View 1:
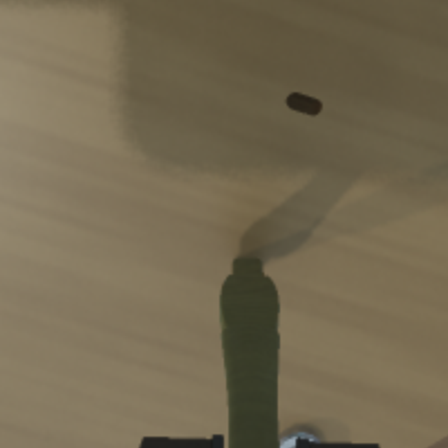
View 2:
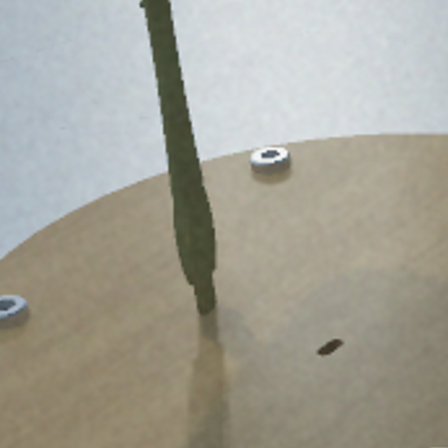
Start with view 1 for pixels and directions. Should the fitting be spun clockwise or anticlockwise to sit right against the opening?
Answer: clockwise
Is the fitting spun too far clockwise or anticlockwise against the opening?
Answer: anticlockwise
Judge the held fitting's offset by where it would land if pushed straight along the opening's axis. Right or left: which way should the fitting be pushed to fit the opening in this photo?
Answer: It should be pushed to the right.
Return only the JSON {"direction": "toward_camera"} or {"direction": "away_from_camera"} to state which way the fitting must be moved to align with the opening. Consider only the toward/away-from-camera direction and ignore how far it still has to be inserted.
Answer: {"direction": "toward_camera"}
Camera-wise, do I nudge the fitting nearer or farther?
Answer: nearer
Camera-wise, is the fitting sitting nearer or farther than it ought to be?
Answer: farther
